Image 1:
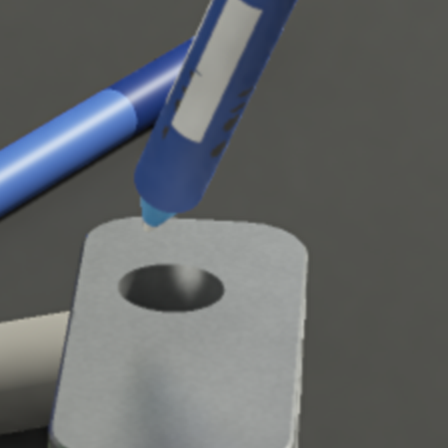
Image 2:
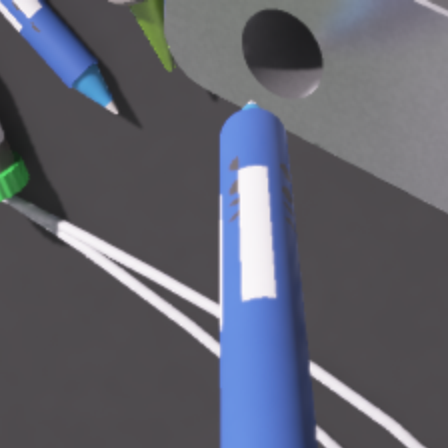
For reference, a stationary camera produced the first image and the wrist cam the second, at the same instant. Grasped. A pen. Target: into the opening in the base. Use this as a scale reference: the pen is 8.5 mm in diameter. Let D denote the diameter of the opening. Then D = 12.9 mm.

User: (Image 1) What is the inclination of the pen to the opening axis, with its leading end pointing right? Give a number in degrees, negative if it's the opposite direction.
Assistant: -13
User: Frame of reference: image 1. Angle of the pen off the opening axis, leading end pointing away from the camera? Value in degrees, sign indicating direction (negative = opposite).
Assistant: 32
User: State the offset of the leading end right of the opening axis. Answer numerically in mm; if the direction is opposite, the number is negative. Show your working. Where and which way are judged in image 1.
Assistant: Leading end at [147, 229], opening at [171, 288]
Gap along the axis ≈ 7.8 mm
Pushed straight in, it lands at [145, 288]
Its miss has a component of 25.6 px left
Scale that way ≈ 8.36 px/mm
Offset = 25.6 / 8.36 = 3.1 mm
=> -3.1
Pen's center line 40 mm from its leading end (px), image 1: [233, 43]
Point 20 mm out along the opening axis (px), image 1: [176, 135]
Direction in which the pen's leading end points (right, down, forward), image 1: [-0.21, 0.46, 0.86]
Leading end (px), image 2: [251, 103]
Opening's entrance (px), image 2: [281, 55]
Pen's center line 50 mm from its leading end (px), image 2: [262, 316]
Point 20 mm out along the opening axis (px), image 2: [201, 131]
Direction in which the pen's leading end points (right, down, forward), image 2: [0.00, -0.67, 0.74]
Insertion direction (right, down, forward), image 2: [0.54, -0.67, 0.51]
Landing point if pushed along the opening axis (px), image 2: [281, 75]
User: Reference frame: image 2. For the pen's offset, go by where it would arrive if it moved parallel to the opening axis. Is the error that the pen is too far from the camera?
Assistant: Yes
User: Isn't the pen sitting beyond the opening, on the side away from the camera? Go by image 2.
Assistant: Yes
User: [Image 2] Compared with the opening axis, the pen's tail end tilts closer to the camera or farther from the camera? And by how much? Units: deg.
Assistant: Closer, 29°
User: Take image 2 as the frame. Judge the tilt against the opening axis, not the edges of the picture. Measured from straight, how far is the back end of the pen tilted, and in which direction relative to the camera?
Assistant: 29°, toward the camera
